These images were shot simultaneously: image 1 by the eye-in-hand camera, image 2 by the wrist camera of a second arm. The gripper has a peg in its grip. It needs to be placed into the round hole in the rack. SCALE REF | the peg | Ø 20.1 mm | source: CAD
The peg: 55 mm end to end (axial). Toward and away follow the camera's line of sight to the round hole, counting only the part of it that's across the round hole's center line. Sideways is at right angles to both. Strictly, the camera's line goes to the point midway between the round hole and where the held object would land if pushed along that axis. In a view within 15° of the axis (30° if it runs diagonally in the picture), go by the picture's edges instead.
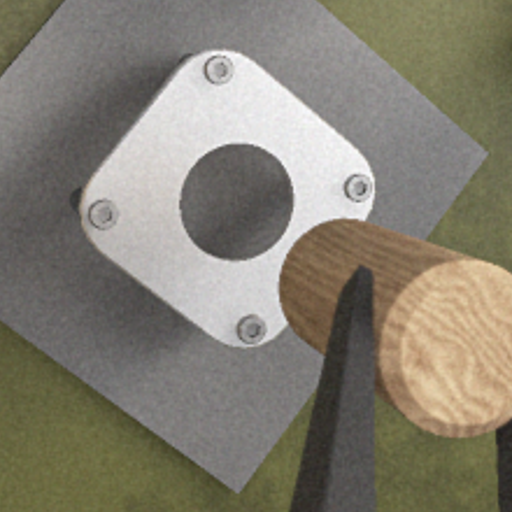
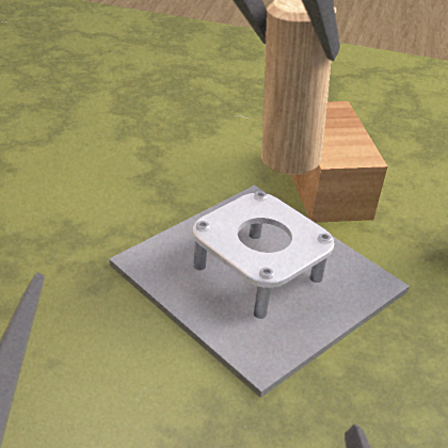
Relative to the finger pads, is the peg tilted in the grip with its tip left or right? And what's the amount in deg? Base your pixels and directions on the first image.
0 degrees

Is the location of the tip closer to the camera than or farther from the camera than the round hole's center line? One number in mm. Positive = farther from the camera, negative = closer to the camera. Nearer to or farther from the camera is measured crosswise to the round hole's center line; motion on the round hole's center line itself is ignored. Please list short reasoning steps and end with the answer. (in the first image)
The first image: tip at x=340, y=283, round hole at x=237, y=202
The second image: tip at x=291, y=162, round hole at x=264, y=234
Let g be the gap along the axis, d the offset away from the first image's camera, and s the offset downward in the first image
s ≈ 4.8 mm
In the first image it looks 19.1 mm out along the axis: 0.3 g + 0.95 d - 0.03 s = 19.1
In the second image it looks 25.6 mm out along the axis: 0.78 g - 0.27 d - 0.56 s = 25.6
Solving: g = 39.0 mm, d = 7.9 mm
So: +7.9

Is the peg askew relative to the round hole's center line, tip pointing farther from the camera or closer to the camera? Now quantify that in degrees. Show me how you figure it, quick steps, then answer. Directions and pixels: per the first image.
If it were straight, the peg would be seen about 22° from end-on
It's seen about 17° from end-on
Its rear end leans 22 - 17 = 5° closer to the camera, so its tip points farther from the camera
So: Farther, 5 degrees

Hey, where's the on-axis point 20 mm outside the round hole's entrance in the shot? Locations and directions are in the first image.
x=271, y=216

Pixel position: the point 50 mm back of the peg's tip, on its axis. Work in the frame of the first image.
x=455, y=343

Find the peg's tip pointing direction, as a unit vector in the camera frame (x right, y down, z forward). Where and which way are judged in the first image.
[-0.27, 0.01, 0.96]

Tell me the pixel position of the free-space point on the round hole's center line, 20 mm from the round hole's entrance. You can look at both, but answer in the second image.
x=271, y=192

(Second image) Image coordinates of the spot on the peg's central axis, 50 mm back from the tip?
x=300, y=18

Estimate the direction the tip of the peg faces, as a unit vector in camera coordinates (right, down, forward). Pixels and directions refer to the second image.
[0.04, 0.81, 0.58]

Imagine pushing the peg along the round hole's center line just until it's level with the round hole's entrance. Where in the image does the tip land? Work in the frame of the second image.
x=276, y=249

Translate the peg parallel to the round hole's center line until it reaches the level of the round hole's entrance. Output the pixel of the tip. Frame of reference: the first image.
x=265, y=245

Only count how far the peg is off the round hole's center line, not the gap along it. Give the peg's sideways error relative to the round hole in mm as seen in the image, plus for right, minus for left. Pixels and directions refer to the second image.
+5.2 mm
